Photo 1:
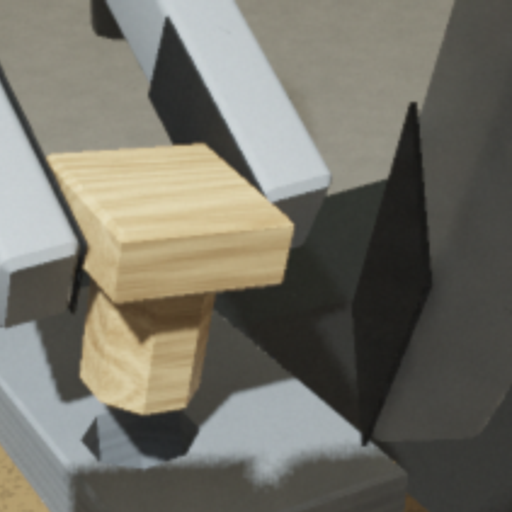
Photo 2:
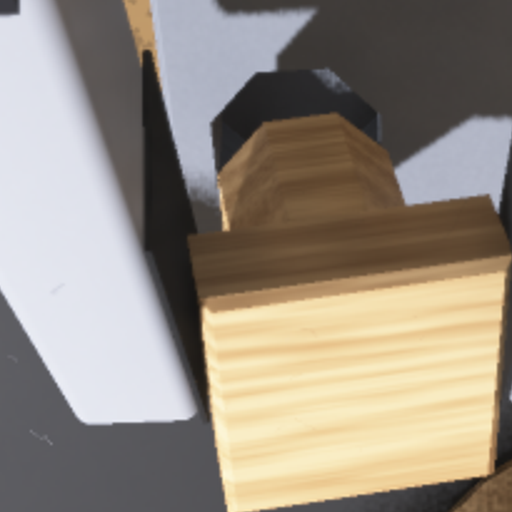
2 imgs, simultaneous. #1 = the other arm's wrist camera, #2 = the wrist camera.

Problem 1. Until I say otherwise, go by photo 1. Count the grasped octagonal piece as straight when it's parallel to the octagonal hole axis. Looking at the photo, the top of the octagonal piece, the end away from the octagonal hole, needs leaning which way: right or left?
left

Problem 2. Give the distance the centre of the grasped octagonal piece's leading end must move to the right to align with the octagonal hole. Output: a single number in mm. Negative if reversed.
-1

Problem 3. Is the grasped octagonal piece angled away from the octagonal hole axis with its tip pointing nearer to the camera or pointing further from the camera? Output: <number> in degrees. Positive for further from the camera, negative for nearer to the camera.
1

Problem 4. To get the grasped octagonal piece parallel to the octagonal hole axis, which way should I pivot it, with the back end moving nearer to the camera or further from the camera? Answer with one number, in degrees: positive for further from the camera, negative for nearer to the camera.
1

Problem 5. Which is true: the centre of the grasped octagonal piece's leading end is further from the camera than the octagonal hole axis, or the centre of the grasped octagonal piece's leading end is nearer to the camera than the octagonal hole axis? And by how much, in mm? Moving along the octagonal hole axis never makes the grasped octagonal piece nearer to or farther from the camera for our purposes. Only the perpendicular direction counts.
1 mm further

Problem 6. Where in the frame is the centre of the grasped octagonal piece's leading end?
(139, 384)

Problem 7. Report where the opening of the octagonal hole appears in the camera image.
(140, 434)

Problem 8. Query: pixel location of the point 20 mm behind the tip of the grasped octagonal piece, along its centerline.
(154, 279)

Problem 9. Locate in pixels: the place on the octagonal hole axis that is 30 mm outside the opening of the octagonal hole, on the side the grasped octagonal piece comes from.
(128, 279)

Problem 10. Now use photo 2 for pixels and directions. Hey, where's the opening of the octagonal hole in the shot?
(297, 152)

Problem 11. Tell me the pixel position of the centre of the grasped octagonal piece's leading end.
(303, 189)

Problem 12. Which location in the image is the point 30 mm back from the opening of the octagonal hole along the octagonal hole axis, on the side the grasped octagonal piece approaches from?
(295, 294)

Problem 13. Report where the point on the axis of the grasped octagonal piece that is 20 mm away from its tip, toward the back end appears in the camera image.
(334, 300)

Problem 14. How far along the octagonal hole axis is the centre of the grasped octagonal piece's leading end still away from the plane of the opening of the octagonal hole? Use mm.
10 mm

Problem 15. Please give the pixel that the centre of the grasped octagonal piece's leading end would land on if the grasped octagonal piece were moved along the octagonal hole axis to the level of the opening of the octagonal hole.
(303, 147)

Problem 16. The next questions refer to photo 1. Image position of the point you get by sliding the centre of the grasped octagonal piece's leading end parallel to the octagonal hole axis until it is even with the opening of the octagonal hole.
(143, 432)
